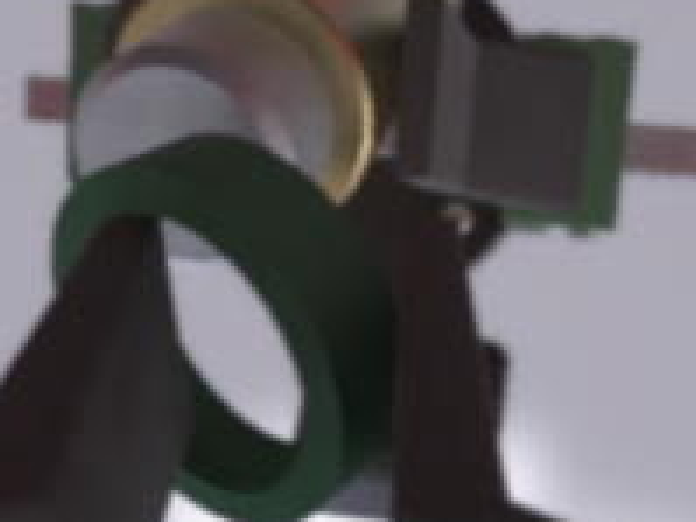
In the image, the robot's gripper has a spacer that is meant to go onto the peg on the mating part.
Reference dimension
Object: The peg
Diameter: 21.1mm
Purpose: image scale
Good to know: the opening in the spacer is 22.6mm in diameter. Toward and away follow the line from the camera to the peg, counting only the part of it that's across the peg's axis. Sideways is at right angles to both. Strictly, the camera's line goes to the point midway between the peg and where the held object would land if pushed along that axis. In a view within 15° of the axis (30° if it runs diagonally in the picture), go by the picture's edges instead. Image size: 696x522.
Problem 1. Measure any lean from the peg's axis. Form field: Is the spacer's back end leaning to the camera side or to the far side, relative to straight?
The back end leans 17° to the far side.
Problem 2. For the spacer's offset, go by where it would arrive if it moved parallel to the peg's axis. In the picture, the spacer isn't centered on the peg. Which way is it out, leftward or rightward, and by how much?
Rightward, 12.8 mm
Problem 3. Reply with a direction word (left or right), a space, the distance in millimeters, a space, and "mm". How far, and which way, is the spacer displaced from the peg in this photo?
right 12.8 mm
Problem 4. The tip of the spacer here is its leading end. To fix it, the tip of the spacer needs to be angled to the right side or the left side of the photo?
It needs to be angled to the left side.
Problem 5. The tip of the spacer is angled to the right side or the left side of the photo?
It is angled to the right side.
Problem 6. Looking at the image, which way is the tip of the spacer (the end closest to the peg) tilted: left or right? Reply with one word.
right
